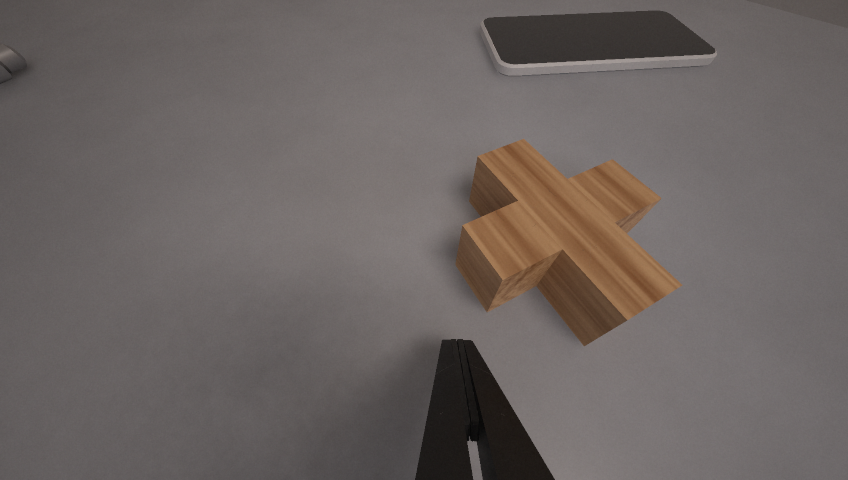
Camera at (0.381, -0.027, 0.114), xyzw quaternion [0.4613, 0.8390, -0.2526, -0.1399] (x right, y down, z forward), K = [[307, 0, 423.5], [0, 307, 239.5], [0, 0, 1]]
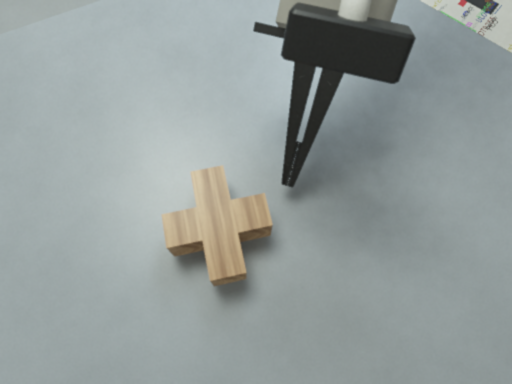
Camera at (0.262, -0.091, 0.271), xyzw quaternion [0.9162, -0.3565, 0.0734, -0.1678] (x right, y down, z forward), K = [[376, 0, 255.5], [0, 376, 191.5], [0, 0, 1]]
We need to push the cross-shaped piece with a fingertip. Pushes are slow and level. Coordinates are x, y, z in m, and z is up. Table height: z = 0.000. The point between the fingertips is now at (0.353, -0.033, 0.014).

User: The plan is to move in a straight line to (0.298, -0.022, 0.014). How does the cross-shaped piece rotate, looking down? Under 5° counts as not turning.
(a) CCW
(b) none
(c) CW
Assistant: b

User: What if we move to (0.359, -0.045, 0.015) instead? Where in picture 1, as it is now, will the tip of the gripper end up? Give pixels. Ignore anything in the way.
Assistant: (415, 339)

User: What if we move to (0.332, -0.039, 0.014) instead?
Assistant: (470, 284)

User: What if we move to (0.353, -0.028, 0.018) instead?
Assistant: (469, 349)
